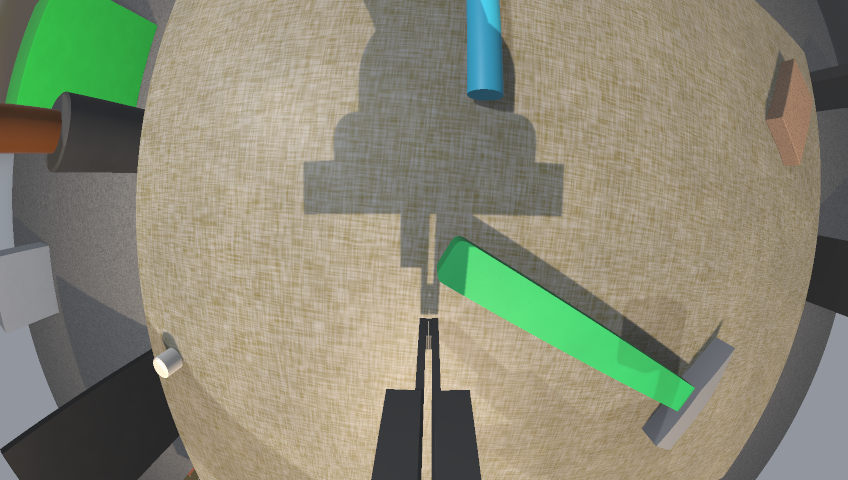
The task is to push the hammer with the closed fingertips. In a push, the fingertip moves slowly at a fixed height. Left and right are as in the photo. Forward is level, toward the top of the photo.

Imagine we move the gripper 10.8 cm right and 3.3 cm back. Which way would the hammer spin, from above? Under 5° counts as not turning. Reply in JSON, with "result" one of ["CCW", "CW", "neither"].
{"result": "neither"}

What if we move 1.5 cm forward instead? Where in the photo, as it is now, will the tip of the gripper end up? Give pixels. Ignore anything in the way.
(429, 299)

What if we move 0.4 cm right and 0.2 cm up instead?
(435, 326)
